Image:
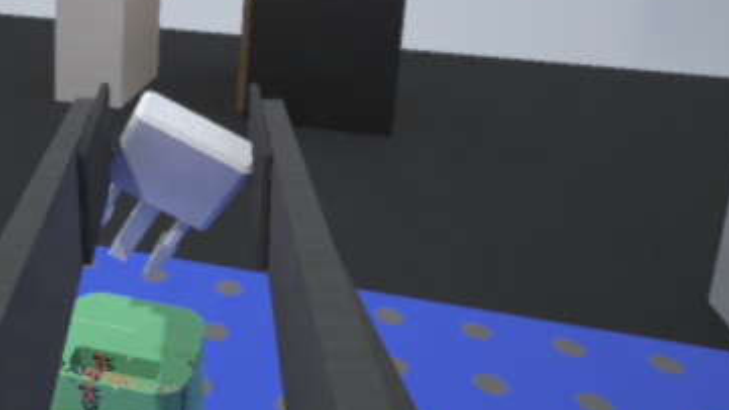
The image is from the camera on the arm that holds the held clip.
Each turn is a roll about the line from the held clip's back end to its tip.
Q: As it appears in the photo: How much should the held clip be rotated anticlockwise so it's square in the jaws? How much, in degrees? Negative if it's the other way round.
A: 17
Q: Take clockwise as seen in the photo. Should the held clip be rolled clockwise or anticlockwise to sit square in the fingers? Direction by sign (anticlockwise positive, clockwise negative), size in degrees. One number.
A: 17
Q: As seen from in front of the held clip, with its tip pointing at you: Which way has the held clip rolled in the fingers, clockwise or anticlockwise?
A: Anticlockwise
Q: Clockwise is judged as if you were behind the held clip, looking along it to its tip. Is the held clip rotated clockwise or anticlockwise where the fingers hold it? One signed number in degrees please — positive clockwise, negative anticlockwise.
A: 17
